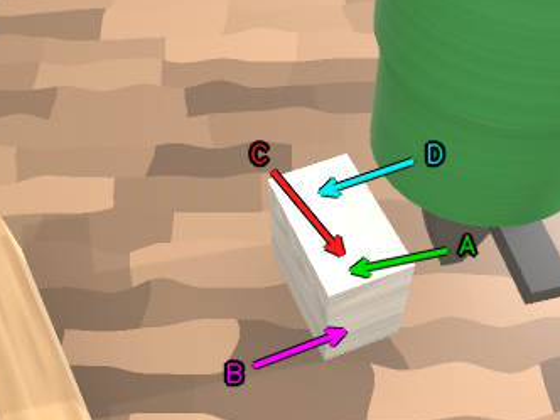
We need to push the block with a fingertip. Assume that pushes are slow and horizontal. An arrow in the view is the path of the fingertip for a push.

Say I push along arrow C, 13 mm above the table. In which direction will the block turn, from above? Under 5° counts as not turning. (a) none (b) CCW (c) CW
c
